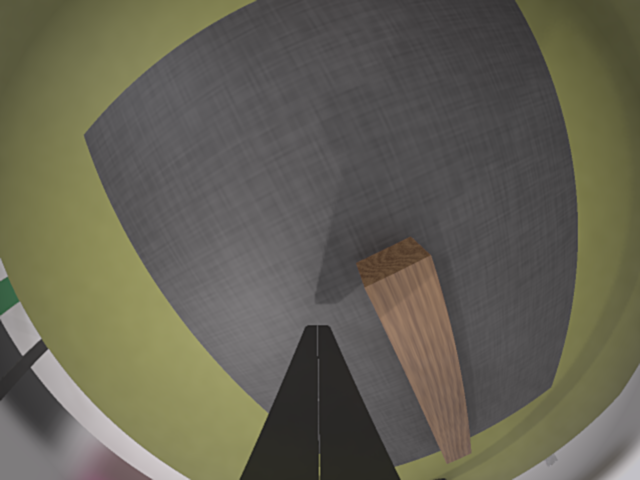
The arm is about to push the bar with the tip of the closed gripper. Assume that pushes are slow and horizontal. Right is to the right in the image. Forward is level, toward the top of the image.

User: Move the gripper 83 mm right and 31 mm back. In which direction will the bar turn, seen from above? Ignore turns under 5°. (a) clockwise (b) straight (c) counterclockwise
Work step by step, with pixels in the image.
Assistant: The push goes from (317, 327) to (457, 357).
In the image, it goes mostly right.
The center of mass is at (442, 403).
The push's line passes above the center of mass.
Pushing right, above the center of mass, turns it clockwise.
Answer: a
